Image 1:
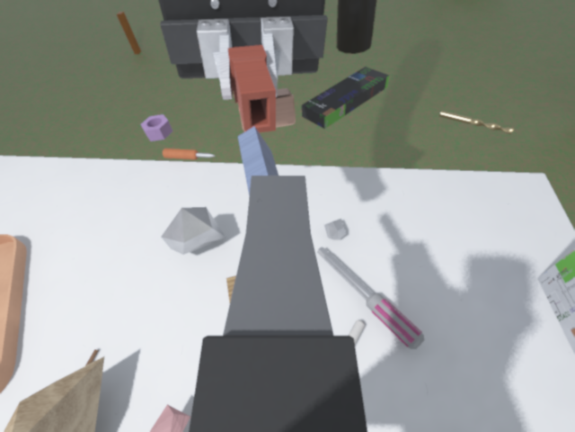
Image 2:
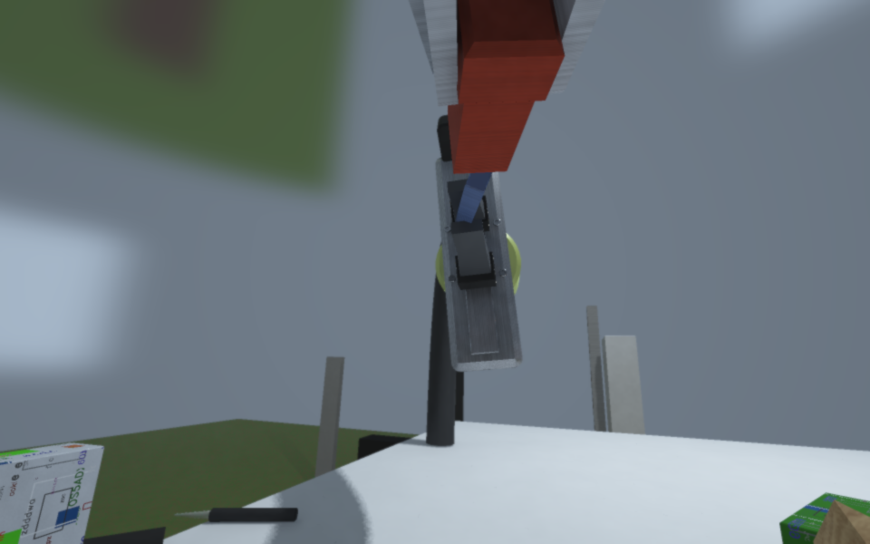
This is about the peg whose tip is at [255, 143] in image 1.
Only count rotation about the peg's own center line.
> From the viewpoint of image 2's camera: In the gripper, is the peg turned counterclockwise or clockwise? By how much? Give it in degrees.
26.6 degrees clockwise

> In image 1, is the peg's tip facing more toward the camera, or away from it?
Away

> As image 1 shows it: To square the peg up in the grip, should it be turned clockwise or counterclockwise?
Clockwise
